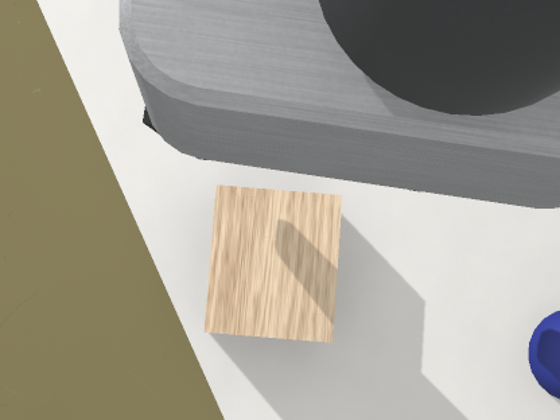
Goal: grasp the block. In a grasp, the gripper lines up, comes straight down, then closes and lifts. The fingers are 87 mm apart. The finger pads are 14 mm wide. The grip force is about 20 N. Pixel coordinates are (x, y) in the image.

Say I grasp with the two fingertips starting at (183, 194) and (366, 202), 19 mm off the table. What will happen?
It's held firmly, and lifts cleanly.
